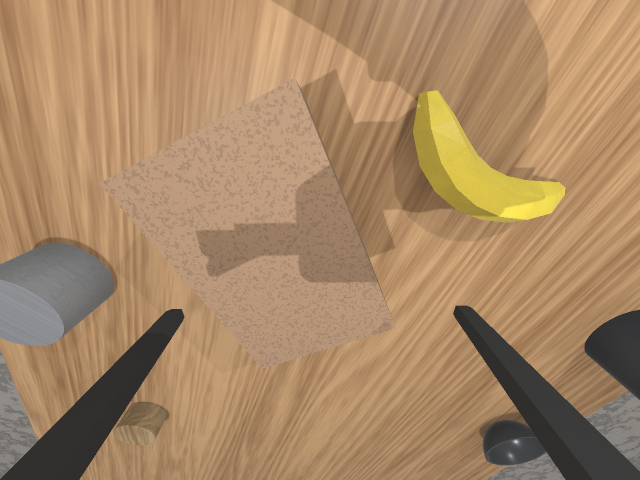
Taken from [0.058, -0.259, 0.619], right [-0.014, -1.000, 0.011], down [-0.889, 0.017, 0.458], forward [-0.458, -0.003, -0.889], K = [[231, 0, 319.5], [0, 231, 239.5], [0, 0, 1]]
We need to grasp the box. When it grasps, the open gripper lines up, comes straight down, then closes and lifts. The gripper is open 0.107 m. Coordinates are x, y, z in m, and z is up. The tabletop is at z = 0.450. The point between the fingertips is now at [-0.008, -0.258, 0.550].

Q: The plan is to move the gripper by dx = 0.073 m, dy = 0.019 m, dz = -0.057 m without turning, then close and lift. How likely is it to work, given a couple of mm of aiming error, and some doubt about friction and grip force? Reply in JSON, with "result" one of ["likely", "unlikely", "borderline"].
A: {"result": "unlikely"}

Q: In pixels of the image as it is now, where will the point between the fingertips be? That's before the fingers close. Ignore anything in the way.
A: [276, 106]

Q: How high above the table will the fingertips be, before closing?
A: 0.043 m
